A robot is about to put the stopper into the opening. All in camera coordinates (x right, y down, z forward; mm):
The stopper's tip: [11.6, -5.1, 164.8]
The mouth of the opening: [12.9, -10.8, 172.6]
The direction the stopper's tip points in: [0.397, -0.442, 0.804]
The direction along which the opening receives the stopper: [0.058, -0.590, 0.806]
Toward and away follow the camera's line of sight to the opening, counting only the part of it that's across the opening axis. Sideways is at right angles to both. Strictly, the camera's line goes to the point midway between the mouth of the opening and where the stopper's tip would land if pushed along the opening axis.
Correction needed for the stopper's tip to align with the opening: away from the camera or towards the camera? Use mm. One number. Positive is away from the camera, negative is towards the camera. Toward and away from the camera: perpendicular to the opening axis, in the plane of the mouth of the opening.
0.1
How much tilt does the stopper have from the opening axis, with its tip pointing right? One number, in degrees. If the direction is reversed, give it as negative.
20
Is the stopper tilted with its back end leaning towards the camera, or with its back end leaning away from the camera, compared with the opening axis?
Towards
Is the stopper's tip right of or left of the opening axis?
Left
